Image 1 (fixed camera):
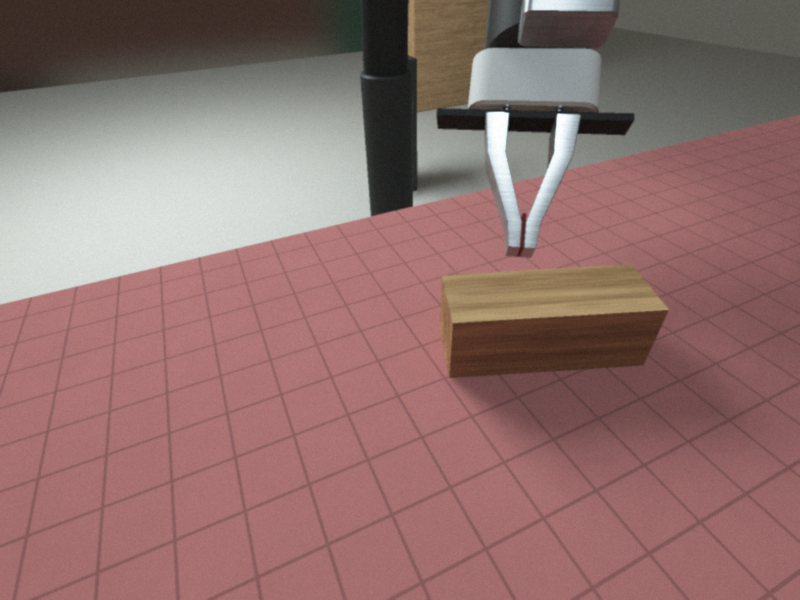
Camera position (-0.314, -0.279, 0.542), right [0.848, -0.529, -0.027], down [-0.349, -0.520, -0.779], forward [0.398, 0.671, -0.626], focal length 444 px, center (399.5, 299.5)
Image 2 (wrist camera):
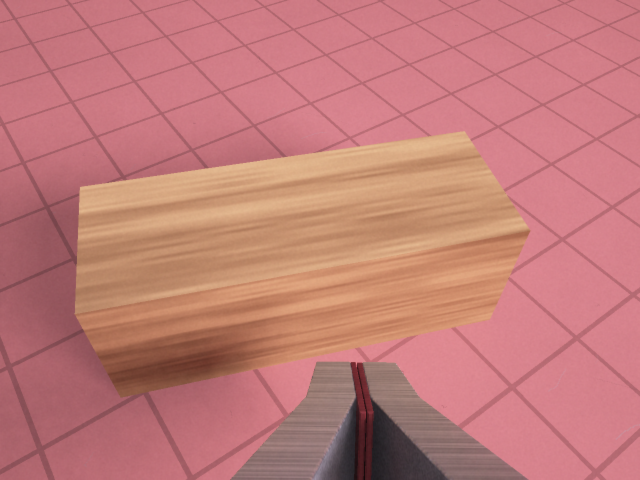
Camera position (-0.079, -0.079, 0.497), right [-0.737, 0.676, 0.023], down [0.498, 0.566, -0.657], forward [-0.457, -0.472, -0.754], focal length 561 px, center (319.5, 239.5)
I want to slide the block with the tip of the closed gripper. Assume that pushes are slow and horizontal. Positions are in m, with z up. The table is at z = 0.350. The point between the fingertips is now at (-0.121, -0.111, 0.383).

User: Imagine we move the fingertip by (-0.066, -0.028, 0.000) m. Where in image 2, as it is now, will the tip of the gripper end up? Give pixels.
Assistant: (448, 197)

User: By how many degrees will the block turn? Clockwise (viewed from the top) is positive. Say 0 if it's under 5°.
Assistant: -26

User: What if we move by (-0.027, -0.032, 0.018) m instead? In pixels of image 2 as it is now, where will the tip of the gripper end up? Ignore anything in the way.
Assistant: (347, 210)

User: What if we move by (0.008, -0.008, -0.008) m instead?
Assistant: (301, 423)

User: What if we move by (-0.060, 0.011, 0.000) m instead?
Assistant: (553, 288)

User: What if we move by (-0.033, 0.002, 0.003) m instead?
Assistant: (461, 321)
